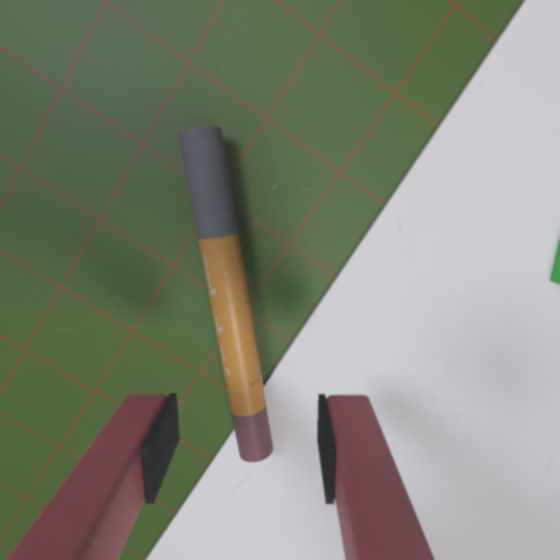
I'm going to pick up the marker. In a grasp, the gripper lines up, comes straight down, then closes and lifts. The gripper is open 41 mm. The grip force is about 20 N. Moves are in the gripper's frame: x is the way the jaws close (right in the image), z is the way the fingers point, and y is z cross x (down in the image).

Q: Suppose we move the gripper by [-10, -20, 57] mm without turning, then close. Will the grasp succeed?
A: Yes
